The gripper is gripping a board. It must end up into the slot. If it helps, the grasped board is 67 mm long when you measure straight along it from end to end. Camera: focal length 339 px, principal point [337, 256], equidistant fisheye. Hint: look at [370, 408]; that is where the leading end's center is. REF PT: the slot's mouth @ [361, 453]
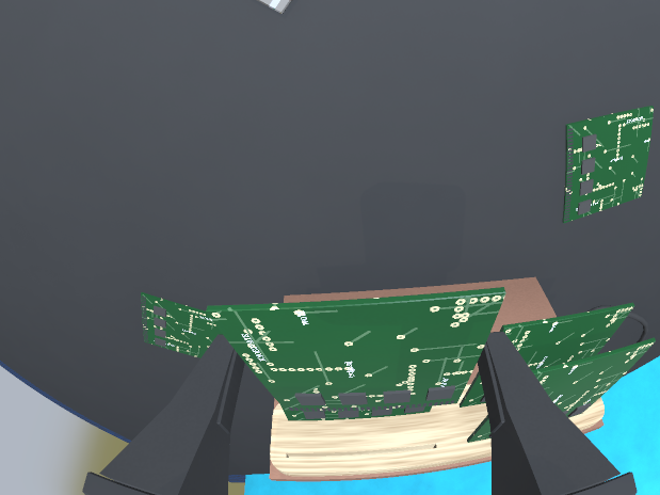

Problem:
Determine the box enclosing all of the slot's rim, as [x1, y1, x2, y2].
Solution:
[287, 443, 435, 457]
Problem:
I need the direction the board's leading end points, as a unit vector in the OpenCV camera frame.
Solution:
[0.14, 0.69, 0.71]
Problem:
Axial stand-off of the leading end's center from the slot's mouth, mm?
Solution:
Hard to tell when looking along the axis: roughly 18 to 34 mm. A look from the side would settle it.
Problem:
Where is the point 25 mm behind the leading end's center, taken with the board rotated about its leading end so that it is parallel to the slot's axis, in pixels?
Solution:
[372, 376]
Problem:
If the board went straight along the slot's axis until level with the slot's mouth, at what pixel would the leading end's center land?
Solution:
[368, 431]
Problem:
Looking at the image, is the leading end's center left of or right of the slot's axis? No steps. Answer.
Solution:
Right
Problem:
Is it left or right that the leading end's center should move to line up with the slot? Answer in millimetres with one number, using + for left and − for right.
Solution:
2.4
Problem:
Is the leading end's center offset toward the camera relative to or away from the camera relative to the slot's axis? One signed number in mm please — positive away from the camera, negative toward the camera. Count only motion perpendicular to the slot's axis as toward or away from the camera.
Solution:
10.3
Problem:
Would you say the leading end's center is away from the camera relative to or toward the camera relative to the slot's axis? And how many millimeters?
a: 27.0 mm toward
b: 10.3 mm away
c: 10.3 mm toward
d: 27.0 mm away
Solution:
b
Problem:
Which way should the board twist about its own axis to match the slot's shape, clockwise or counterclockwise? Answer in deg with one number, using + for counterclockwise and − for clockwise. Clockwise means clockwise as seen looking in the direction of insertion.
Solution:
4
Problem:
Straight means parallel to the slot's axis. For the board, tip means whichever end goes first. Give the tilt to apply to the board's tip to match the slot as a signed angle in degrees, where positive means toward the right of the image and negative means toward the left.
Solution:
-5°
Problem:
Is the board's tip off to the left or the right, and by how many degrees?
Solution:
The right, 5°
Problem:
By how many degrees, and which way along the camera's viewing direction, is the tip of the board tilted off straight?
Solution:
5° away from the camera
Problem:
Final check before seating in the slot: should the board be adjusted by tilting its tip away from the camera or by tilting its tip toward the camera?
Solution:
It should be adjusted by tilting its tip 5° toward the camera.
